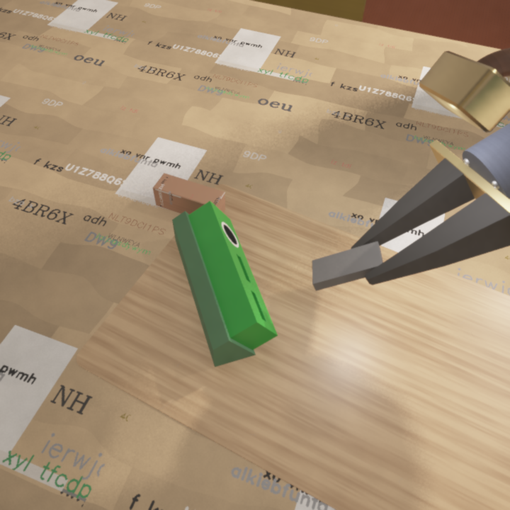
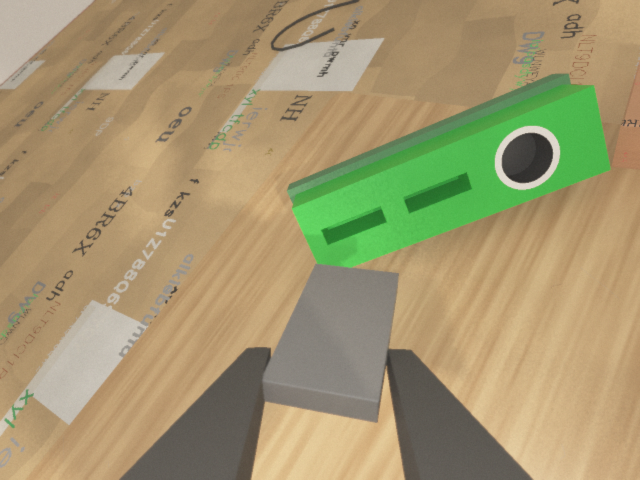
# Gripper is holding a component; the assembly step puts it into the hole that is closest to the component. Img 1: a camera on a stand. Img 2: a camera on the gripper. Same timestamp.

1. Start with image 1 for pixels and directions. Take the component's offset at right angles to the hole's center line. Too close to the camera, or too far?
Too close.
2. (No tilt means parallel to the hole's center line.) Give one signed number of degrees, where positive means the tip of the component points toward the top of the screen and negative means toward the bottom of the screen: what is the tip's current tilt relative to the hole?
15
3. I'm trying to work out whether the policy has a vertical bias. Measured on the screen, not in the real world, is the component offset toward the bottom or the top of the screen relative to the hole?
Bottom
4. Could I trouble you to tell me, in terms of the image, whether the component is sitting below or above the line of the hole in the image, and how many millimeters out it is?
Below, 1 mm
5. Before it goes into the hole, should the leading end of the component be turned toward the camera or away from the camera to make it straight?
toward
